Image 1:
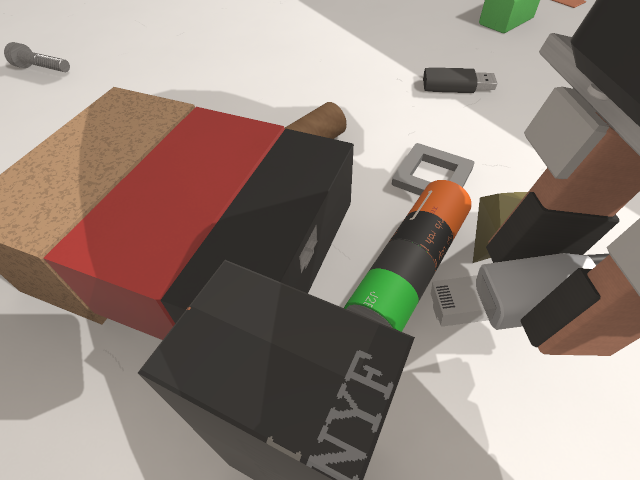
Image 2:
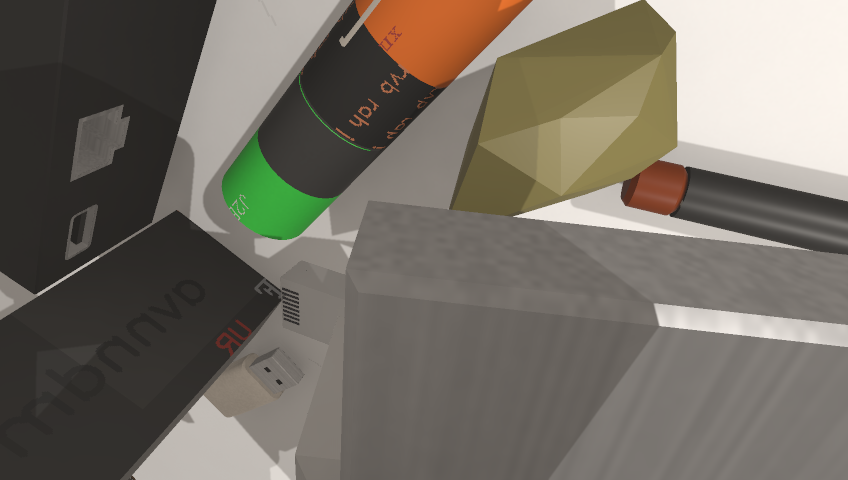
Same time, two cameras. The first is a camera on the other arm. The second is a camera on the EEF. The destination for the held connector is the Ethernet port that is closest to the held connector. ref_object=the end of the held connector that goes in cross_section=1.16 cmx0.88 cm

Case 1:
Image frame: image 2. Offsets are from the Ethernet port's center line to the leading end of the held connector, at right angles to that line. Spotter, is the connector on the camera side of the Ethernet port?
No

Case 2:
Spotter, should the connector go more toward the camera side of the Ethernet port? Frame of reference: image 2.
Yes

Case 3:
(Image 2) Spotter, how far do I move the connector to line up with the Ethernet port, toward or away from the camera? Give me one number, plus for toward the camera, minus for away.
+5 mm

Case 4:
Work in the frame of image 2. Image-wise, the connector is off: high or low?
Low

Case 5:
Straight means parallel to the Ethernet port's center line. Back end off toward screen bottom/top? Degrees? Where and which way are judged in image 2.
Toward screen top, 13.6°

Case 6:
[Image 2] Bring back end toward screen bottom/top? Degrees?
Toward screen bottom, 13.6°

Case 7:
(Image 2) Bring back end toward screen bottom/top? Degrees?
Toward screen bottom, 13.6°

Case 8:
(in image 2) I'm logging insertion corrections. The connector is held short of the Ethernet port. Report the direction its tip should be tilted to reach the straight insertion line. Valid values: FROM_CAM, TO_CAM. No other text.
TO_CAM

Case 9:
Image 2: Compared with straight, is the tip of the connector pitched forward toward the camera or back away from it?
The tip is pitched back away from the camera.

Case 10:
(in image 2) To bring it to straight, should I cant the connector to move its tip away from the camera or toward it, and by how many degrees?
Tip toward the camera, 23.7°
